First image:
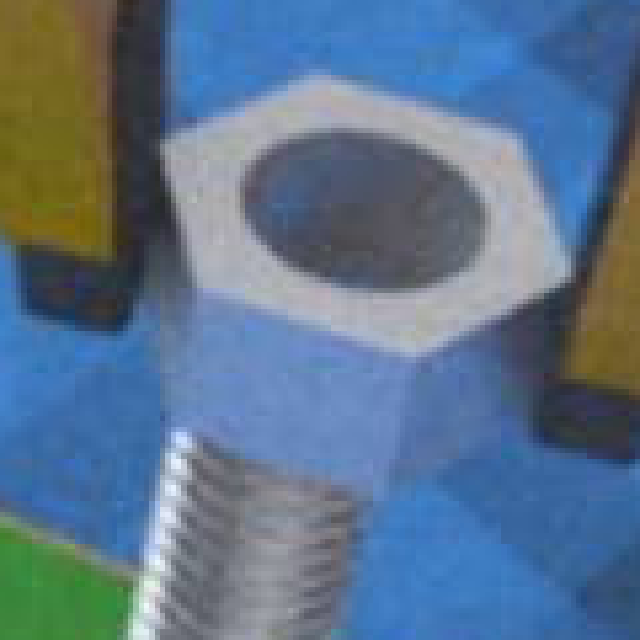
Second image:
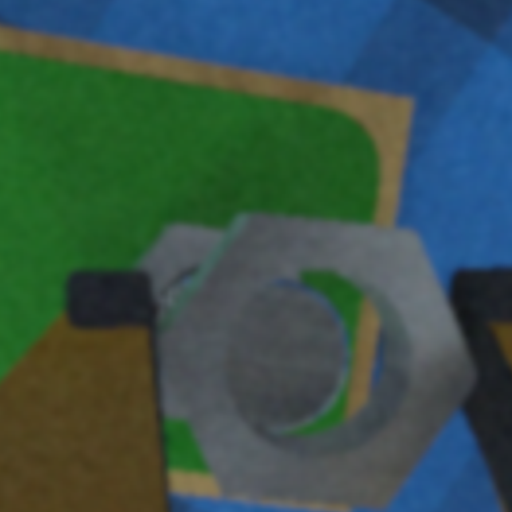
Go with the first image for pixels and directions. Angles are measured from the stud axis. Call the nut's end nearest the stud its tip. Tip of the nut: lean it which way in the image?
Left
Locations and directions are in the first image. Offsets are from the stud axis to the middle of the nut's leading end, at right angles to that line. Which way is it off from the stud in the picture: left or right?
Right
